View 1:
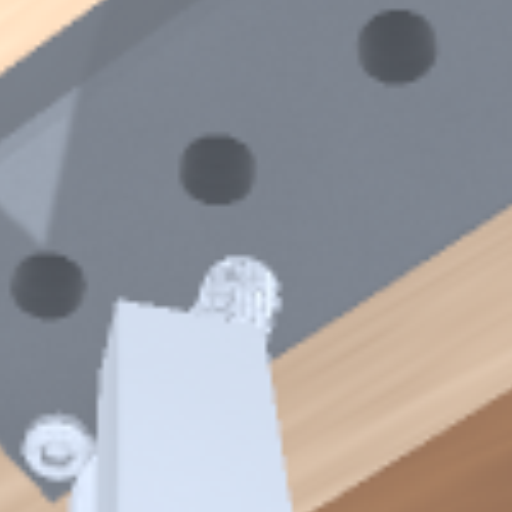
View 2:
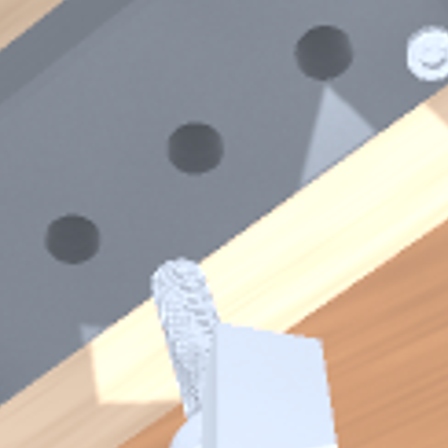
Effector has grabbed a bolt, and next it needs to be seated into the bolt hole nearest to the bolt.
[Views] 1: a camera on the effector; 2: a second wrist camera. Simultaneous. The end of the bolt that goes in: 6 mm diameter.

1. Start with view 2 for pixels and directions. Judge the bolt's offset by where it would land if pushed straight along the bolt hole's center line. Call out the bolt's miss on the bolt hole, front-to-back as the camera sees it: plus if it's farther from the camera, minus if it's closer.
+2.4 mm
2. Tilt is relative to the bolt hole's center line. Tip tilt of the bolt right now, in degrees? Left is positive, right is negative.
+9°
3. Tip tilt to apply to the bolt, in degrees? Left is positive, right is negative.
-9°
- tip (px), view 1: (242, 290)
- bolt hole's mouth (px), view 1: (217, 170)
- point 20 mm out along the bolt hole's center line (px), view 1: (210, 283)
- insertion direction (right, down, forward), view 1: [0.06, -0.37, 0.93]
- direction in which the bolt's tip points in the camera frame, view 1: [0.21, -0.34, 0.92]
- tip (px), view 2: (177, 281)
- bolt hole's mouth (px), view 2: (195, 148)
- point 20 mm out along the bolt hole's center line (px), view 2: (200, 234)
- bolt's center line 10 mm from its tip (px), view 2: (195, 337)
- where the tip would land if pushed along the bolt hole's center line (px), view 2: (173, 167)
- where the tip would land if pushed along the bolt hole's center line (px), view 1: (247, 145)
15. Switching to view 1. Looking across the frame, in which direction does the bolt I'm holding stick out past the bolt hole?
To the right.
